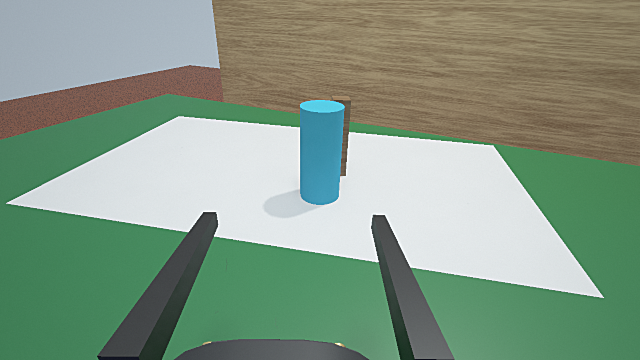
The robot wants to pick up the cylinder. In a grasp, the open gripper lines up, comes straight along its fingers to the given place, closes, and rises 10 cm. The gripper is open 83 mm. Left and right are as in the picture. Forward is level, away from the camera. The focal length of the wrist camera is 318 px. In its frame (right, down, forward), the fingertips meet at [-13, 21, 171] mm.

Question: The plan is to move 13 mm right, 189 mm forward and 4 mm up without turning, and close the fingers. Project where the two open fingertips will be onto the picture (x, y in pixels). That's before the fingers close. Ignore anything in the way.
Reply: [280, 109] and [358, 111]

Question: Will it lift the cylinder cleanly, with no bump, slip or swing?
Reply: Yes
